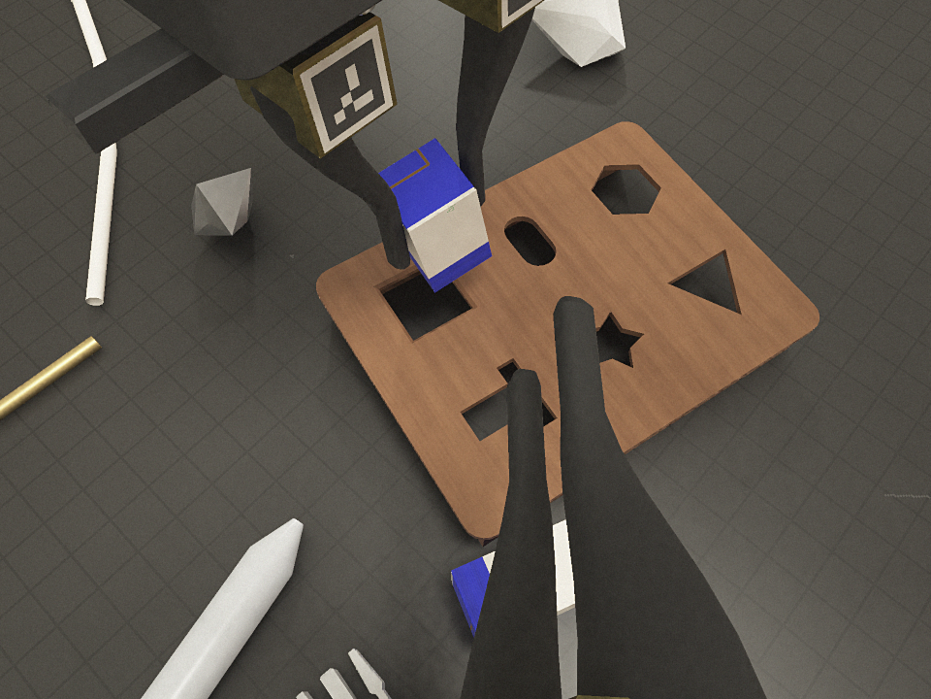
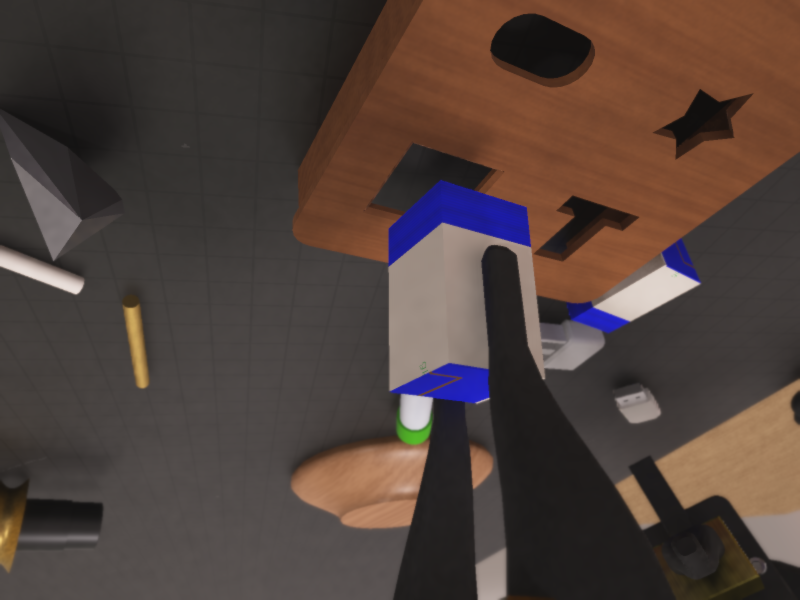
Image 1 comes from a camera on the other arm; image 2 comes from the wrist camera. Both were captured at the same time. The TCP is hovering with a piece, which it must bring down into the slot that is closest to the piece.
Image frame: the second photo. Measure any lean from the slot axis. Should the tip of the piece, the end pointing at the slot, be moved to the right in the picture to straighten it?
No

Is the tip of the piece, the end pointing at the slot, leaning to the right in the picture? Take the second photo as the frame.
Yes

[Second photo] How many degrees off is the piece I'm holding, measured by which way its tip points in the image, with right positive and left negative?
7°

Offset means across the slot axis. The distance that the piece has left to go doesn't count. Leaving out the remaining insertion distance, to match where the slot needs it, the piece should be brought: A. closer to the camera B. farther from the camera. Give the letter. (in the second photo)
B

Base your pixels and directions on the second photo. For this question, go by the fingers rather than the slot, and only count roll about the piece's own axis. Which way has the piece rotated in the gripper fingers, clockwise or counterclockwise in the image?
Clockwise

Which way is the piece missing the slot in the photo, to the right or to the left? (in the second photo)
It's missing it to the right.

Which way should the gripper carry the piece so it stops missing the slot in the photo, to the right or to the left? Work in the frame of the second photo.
It should carry it to the left.

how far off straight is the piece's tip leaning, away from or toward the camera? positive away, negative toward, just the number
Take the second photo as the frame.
-8°
